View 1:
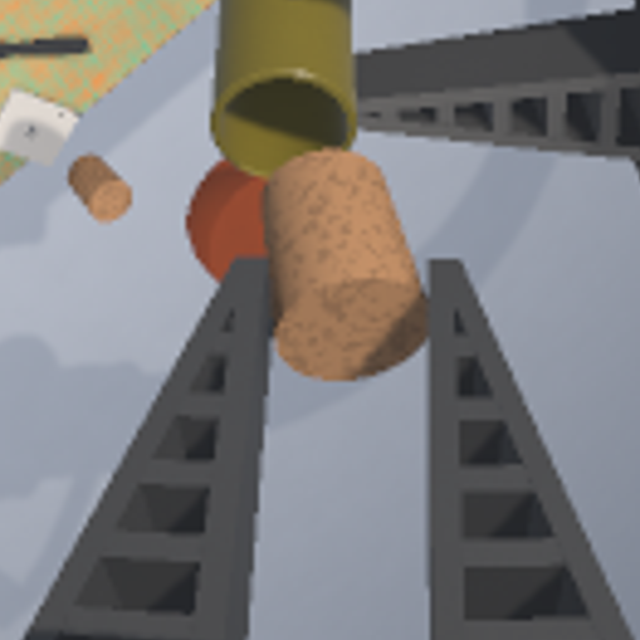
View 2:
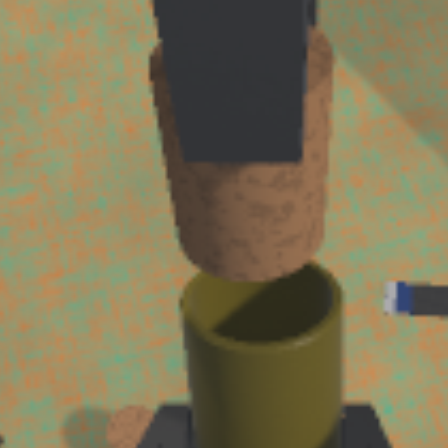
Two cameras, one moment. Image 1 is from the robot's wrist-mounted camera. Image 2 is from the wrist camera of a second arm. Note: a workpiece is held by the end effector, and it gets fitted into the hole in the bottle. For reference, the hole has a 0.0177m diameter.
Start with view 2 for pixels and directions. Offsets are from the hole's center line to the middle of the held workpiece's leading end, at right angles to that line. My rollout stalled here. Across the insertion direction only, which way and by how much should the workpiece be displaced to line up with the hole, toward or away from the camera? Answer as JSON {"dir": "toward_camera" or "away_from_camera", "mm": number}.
{"dir": "away_from_camera", "mm": 5}
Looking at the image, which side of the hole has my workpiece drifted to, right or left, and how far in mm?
Left, 1 mm
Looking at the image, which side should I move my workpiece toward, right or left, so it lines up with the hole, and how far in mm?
Right, 1 mm
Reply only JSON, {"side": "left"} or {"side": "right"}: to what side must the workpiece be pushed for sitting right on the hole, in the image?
{"side": "right"}
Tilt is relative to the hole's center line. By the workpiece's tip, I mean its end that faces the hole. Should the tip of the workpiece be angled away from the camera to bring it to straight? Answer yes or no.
no
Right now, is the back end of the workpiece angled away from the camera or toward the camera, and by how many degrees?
Toward the camera, 7 degrees
